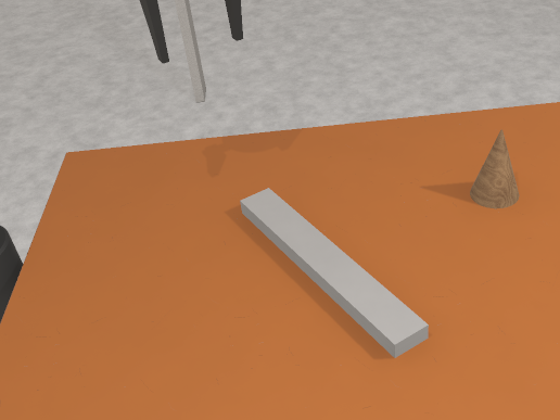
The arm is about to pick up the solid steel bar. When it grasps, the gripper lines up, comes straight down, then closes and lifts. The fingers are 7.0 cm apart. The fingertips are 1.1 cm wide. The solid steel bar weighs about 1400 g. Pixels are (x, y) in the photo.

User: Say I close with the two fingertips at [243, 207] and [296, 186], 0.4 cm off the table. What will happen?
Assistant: A finger hits the solid steel bar on the way in.
